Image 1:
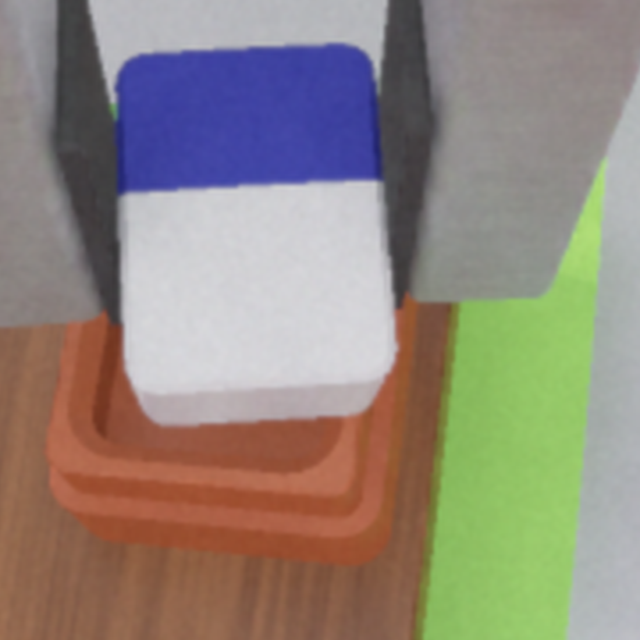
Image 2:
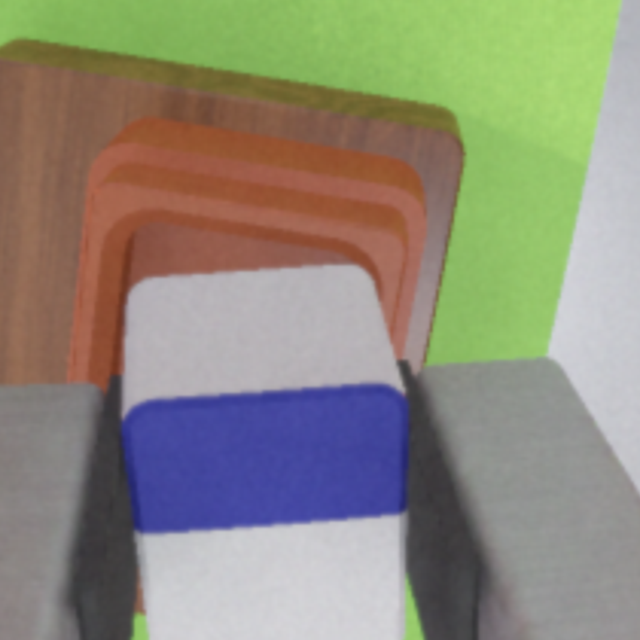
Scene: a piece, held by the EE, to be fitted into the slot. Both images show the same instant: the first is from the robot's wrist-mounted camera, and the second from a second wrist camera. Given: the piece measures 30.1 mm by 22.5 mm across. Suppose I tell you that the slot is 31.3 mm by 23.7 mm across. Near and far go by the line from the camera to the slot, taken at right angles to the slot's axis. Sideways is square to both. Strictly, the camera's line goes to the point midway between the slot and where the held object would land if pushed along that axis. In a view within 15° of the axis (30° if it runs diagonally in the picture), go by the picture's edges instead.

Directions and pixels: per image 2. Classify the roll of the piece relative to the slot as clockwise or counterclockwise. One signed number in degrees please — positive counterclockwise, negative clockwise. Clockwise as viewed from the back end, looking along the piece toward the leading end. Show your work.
Across its leading end, its midline runs from (146, 413) to (366, 397)
Matched to the slot, that would run from (146, 396) to (364, 413)
So it's rolled about 11° counterclockwise
=> 11
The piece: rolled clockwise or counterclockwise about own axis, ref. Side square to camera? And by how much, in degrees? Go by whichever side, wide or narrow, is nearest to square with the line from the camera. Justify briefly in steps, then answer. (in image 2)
Across its leading end, its midline runs from (146, 413) to (366, 397)
Square to the camera, that would run from (147, 417) to (366, 392)
So it's rolled about 3° clockwise
=> Clockwise, 3°
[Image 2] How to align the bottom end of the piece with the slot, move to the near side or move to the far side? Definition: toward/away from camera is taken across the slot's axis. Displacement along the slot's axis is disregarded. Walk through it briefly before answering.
Image 2: leading end at (256, 405), slot at (223, 391)
Image 1: leading end at (251, 268), slot at (221, 297)
Let g be the gap along the axis, d the offset away from image 2's camera, and s the offset to the right in image 2
s ≈ 3.5 mm
In image 2 it looks 0.4 mm out along the axis: 0.41 g + 0.91 d - 0.03 s = 0.4
In image 1 it looks 1.4 mm out along the axis: 0.41 g - 0.73 d - 0.55 s = 1.4
Solving: g = 5.0 mm, d = -1.7 mm
=> Far side
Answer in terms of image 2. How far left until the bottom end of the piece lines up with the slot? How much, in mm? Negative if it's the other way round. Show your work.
Leading end at (256, 405), slot at (223, 391)
Gap along the axis ≈ 5.0 mm
Pushed straight in, it lands at (261, 385)
Its miss has a component of 35.2 px right
Scale that way ≈ 10.06 px/mm
Offset = 35.2 / 10.06 = 3.5 mm
=> 3.5
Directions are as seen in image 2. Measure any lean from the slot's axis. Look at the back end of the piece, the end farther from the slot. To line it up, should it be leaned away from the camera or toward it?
Toward it
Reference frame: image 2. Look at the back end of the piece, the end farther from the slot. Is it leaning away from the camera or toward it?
Away
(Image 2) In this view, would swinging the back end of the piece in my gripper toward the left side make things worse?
No
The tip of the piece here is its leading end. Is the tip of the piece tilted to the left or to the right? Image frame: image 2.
The tip is tilted to the left.
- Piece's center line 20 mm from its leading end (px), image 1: (252, 213)
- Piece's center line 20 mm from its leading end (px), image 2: (272, 538)
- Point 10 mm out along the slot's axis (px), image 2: (210, 433)
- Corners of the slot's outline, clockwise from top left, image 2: (124, 222), (367, 263), (316, 544), (93, 505)
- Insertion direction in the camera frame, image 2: [0.06, -0.25, 0.97]
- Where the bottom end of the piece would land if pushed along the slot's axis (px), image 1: (258, 287)
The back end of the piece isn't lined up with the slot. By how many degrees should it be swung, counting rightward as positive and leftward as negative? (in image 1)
-5°
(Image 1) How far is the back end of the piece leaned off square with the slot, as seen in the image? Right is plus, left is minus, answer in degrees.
5°
